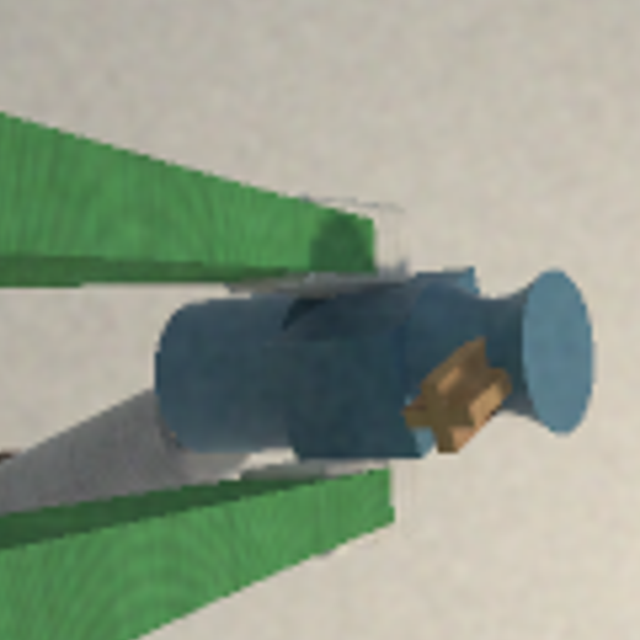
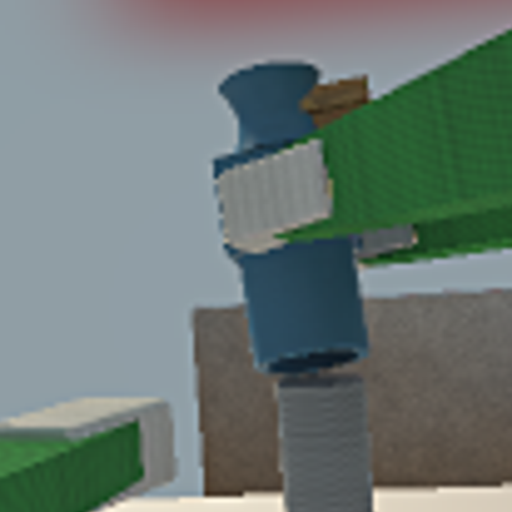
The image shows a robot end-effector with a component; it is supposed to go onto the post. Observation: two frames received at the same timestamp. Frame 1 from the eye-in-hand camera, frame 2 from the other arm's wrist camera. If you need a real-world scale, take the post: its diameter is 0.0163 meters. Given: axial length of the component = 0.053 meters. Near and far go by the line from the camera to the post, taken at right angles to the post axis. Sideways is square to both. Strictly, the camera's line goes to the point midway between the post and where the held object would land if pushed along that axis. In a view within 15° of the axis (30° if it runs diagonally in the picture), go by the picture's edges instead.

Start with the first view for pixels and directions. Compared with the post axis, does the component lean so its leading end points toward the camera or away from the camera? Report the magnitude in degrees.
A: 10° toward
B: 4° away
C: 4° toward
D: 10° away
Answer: A
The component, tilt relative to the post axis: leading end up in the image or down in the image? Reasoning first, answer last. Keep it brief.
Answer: Leading end at (203, 377)
50 mm back along its center line: (535, 353)
If it were straight, that would be at (464, 258)
The difference has a component of 115.9 px down in the image
At about 8.82 px/mm, that's 115.9 / 8.82 = 13.1 mm
Its rear end leans asin(13.1 / 50) = 15° that way, so its leading end points up in the image
Answer: Up
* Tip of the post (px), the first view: (211, 423)
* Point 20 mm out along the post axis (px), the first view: (301, 385)
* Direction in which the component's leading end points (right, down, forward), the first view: [-0.88, 0.02, 0.47]
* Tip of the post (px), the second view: (320, 375)
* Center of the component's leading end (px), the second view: (313, 362)
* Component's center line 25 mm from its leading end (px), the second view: (292, 227)
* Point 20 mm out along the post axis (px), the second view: (313, 265)
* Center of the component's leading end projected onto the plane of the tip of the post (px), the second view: (314, 380)
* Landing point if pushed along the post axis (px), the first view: (190, 383)
